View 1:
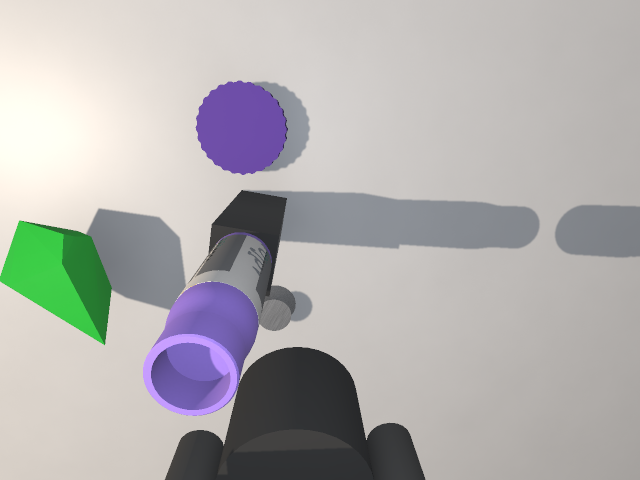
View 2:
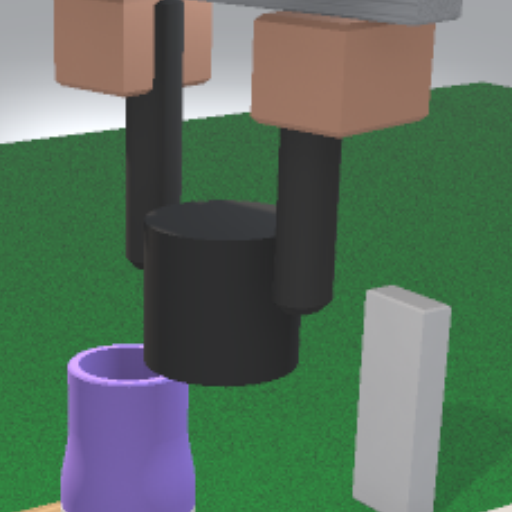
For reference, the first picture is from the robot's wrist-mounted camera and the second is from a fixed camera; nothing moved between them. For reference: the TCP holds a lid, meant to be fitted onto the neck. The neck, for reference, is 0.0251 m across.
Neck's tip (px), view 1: [190, 377]
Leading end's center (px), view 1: [297, 399]
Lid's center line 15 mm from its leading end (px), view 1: [296, 444]
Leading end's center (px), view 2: [220, 360]
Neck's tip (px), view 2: [128, 363]
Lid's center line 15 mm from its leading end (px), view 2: [222, 284]
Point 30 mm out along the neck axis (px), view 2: [128, 220]
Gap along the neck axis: 8.3 mm
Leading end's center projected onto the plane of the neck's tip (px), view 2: [219, 400]
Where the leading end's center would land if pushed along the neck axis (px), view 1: [297, 379]
